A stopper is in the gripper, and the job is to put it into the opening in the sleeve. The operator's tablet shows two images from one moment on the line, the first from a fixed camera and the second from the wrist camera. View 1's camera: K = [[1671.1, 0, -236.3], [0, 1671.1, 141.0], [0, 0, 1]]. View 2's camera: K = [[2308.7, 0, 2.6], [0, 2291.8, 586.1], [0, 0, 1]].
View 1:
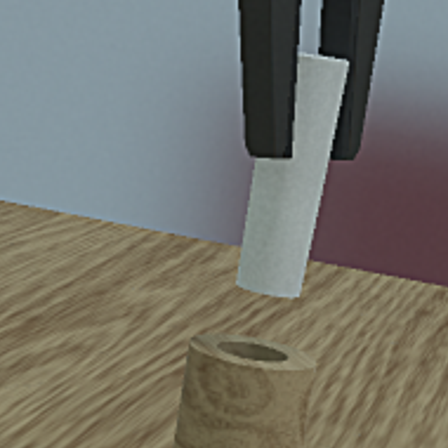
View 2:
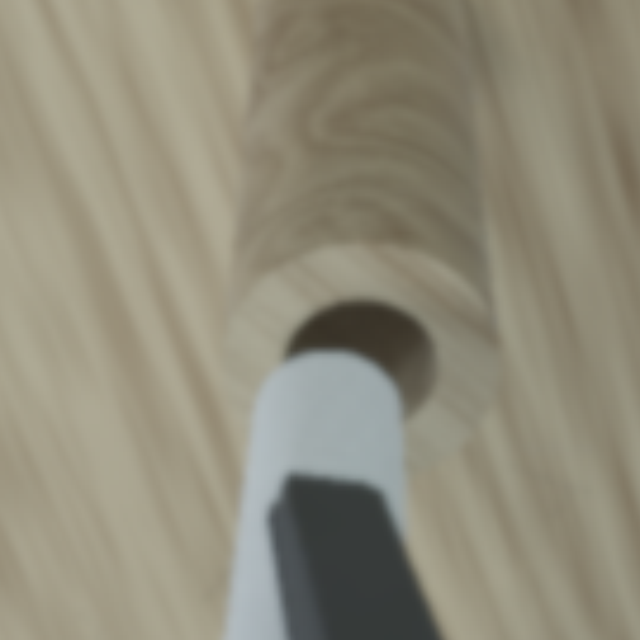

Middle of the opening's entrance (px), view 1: (252, 351)
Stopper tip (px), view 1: (267, 289)
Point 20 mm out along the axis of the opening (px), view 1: (270, 235)
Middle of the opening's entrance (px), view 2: (360, 368)
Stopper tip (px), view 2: (327, 414)
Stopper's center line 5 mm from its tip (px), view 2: (326, 452)
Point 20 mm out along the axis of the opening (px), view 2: (360, 507)
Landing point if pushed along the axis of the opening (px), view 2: (328, 337)
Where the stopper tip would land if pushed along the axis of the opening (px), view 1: (256, 357)
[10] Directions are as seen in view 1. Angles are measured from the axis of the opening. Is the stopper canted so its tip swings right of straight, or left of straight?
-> Left
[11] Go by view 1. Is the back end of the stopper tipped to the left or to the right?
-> right
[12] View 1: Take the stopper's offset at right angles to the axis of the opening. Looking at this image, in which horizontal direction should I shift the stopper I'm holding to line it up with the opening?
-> To the left.
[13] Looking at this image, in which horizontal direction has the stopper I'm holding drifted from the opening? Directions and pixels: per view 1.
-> To the right.
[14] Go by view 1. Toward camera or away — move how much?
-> 3.4 mm away from the camera.
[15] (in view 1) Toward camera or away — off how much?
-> 3.4 mm toward the camera.
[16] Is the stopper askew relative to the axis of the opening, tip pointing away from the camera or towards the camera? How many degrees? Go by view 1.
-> 2° towards
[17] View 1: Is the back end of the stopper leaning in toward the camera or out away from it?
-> away
